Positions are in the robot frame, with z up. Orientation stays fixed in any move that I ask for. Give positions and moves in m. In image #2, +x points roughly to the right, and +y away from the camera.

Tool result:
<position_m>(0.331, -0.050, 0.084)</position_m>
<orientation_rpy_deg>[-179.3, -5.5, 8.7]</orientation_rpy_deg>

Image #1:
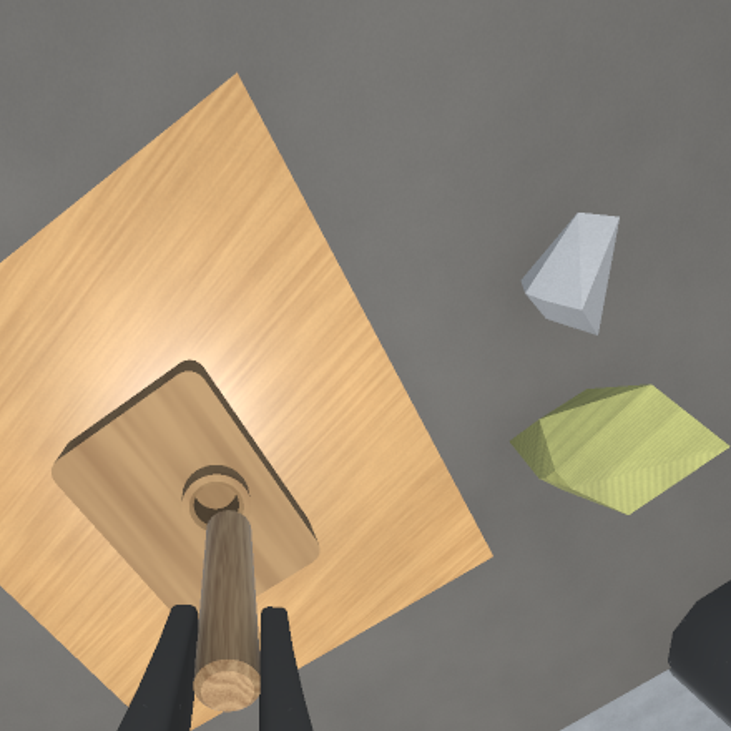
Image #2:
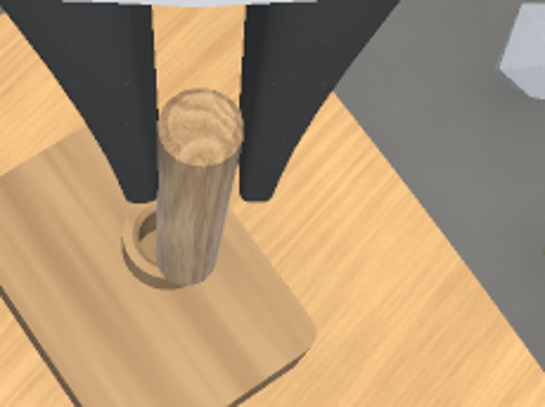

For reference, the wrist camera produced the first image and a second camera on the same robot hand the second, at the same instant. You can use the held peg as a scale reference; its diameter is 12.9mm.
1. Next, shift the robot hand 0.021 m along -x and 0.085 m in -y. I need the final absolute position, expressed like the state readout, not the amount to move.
(0.310, -0.135, 0.084)
